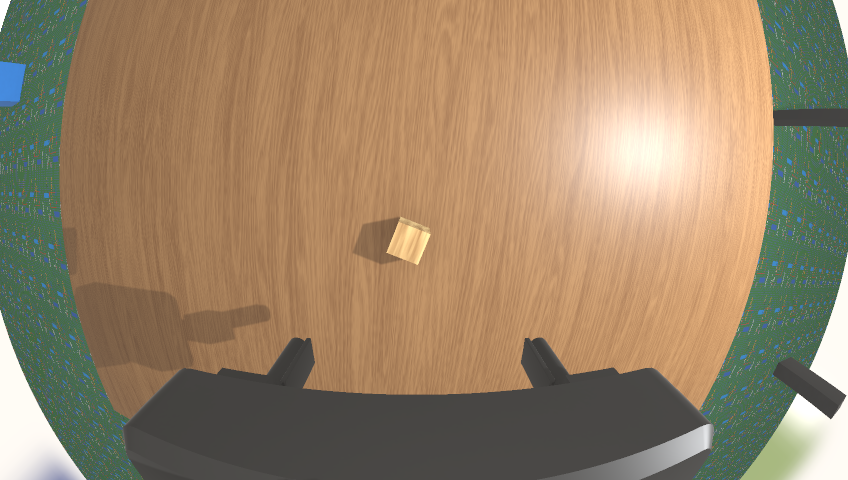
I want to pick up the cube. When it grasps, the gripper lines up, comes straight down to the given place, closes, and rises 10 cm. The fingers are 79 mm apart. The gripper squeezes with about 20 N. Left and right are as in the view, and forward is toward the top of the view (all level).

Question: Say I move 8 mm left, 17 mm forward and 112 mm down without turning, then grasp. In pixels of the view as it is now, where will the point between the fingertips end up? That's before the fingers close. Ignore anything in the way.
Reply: (406, 241)

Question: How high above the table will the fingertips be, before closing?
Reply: 11 mm

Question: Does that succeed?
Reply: Yes

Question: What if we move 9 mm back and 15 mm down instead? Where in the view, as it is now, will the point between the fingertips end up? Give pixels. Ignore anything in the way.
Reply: (418, 352)

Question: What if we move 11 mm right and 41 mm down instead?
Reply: (440, 308)

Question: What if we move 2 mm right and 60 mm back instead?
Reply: (423, 455)

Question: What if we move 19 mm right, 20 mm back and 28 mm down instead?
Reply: (457, 356)

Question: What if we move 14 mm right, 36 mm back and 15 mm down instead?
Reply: (449, 400)

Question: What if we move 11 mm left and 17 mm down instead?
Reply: (392, 332)

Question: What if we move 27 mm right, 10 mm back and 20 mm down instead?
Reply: (478, 347)

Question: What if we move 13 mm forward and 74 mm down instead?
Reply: (417, 263)
